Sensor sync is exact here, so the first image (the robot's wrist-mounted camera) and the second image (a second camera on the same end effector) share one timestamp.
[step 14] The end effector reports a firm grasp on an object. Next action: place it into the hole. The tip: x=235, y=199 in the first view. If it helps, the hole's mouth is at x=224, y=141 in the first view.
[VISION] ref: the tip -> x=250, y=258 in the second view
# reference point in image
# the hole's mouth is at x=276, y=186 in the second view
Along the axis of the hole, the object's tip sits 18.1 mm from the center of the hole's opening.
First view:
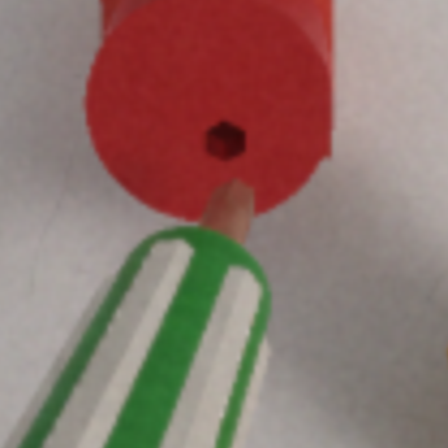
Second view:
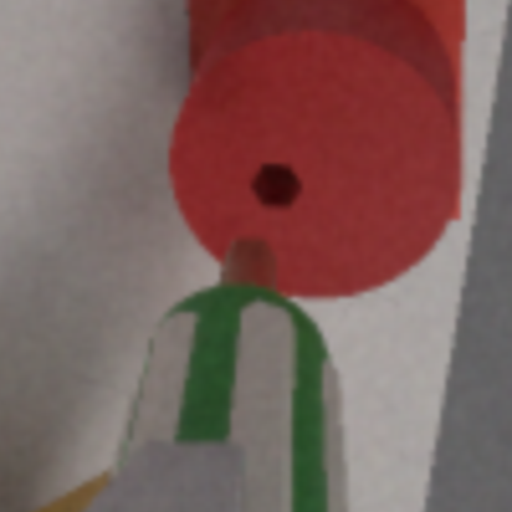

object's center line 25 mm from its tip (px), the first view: x=207, y=266
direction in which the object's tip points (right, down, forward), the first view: [0.13, -0.21, 0.97]
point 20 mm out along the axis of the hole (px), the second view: x=262, y=249
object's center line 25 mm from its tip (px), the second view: x=242, y=332
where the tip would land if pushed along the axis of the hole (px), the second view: x=263, y=201
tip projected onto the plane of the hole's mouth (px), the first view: x=238, y=152
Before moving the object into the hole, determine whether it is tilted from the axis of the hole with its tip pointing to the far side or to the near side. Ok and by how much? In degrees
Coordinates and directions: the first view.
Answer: 4° to the far side
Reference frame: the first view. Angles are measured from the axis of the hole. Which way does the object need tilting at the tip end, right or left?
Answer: Left
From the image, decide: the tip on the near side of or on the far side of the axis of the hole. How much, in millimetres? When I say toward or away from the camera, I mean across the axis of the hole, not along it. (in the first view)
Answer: 1.8 mm to the far side
